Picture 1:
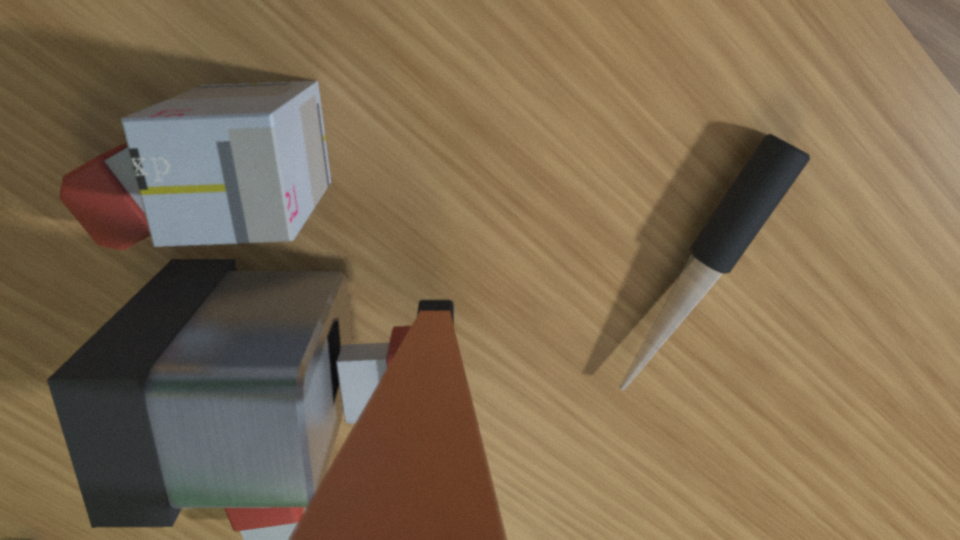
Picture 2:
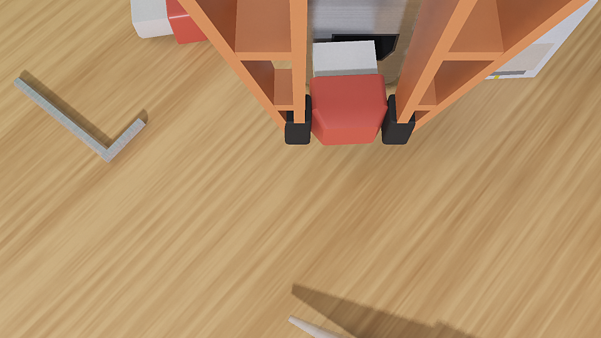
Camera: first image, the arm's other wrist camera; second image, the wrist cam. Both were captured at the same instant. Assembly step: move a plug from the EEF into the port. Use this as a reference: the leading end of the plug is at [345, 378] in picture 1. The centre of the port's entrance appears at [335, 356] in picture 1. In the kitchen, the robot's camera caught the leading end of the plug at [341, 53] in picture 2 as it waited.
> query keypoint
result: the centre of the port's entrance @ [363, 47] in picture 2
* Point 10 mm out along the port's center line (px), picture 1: [370, 356]
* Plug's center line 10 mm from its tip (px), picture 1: [379, 377]
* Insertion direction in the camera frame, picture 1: [-1.00, 0.00, -0.03]
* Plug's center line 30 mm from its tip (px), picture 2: [348, 132]
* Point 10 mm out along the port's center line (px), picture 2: [364, 73]
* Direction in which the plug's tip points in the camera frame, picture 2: [-0.05, -0.94, 0.34]
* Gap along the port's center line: 2.3 mm
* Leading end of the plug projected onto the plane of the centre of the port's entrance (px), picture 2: [341, 47]
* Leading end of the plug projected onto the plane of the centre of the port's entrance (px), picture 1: [337, 378]

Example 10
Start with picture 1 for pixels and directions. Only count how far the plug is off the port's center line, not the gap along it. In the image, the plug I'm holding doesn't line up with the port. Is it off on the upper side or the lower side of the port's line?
lower

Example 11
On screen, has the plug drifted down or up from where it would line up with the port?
Down

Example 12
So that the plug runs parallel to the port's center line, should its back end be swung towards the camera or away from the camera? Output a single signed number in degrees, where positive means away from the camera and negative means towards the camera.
1

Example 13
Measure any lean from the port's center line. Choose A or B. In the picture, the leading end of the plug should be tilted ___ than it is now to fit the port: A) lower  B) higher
B

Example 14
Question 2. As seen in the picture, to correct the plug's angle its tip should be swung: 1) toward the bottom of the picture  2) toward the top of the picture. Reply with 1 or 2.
2

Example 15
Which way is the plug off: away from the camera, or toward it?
away

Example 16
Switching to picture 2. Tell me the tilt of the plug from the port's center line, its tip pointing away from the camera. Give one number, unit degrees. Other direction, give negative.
-1

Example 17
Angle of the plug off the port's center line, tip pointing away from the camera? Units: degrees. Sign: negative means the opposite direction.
-1

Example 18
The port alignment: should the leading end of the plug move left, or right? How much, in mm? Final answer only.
Right, 7.5 mm

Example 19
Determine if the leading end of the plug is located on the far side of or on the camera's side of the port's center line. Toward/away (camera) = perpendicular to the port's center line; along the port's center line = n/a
Camera's side

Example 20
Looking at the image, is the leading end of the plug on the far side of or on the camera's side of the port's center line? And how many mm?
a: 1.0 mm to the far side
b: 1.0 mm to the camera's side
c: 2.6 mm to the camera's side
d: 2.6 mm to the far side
b

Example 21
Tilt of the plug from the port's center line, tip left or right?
Left

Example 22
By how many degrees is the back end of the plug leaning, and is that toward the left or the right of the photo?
3°, toward the right.
